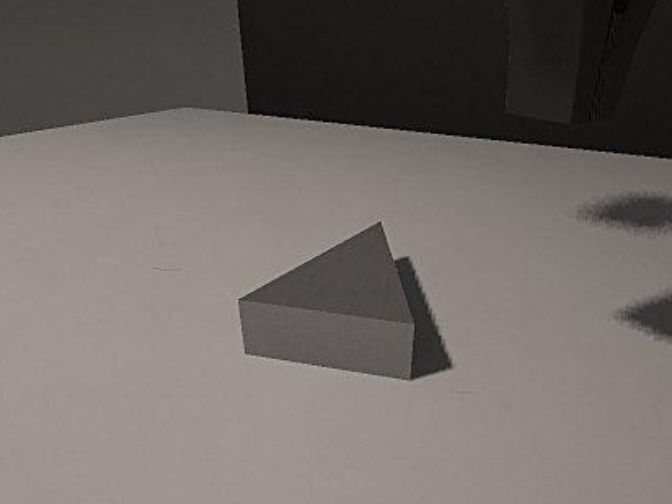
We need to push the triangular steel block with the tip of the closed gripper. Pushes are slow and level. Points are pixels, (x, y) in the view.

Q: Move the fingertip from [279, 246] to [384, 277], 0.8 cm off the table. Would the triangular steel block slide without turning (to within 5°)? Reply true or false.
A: false

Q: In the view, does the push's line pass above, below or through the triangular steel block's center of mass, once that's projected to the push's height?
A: Above it

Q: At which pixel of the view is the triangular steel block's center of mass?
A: [347, 299]

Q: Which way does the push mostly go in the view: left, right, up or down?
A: right
